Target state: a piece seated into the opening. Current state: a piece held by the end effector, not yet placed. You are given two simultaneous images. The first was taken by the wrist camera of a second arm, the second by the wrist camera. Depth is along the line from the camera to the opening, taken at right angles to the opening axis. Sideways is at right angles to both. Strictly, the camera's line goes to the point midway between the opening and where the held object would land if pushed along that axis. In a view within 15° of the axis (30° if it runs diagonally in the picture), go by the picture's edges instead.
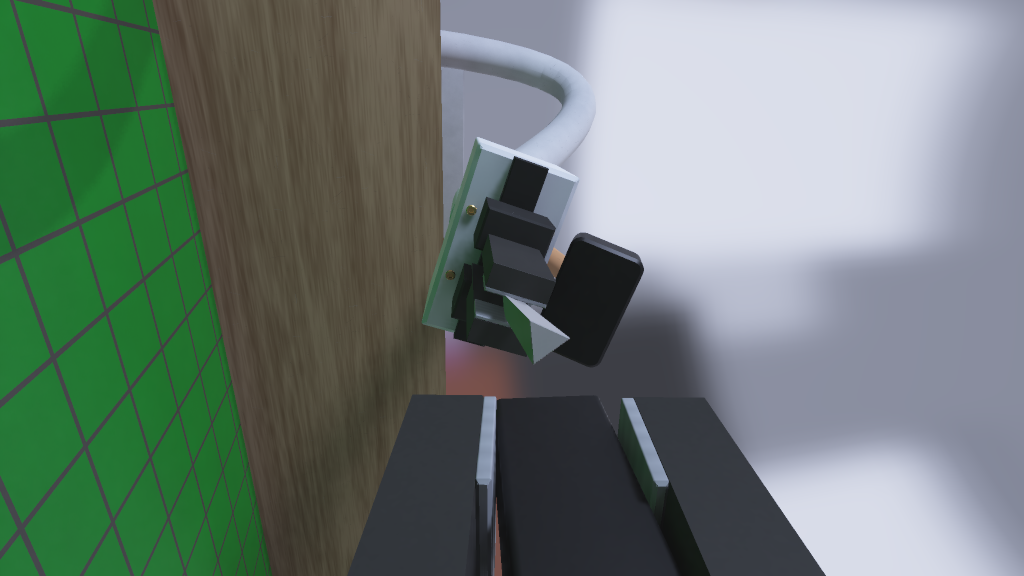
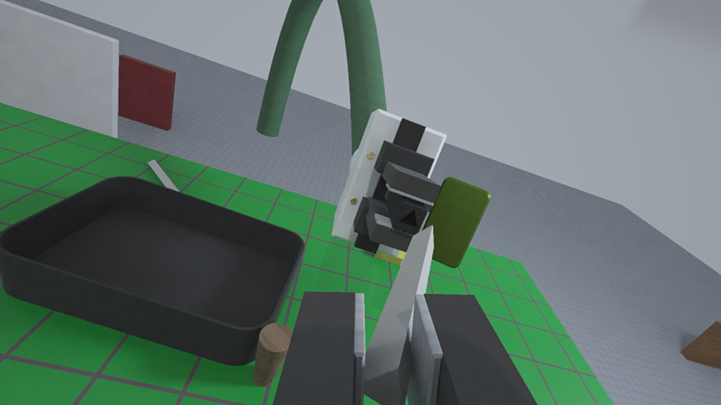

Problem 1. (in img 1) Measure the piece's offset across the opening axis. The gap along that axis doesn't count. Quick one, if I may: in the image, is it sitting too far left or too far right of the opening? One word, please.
right
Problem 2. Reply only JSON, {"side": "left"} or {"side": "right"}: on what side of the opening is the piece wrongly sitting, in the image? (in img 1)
{"side": "right"}
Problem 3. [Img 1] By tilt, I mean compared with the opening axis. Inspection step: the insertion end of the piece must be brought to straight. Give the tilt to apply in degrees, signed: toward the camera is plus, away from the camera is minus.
-16°
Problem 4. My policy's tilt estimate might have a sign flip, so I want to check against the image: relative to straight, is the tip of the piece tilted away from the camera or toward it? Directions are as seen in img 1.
The tip is tilted toward the camera.
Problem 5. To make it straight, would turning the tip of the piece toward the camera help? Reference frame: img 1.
No
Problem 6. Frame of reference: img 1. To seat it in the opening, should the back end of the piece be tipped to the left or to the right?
right
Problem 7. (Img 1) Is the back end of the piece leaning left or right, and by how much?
Left, 4°
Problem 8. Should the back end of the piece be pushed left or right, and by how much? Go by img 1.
Right, 4°
